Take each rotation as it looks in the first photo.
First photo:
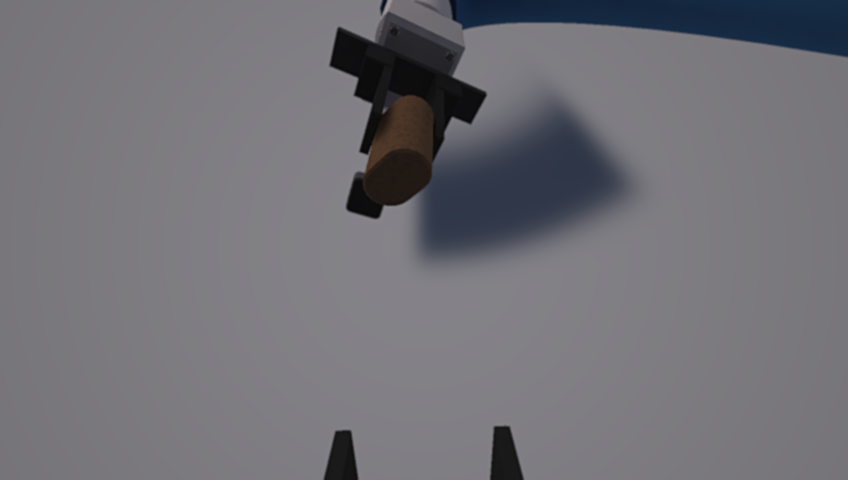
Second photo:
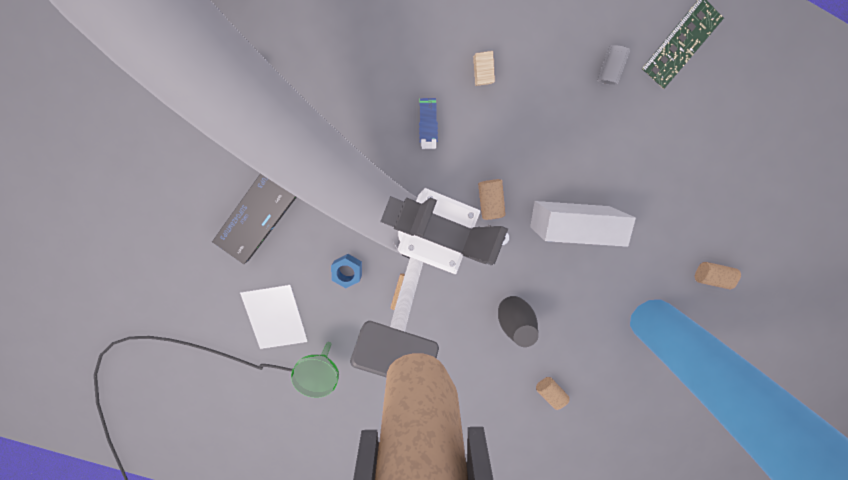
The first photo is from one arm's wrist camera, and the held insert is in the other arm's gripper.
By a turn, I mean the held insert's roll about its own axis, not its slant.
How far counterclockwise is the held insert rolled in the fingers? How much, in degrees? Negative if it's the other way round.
-23
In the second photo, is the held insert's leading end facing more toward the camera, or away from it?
away
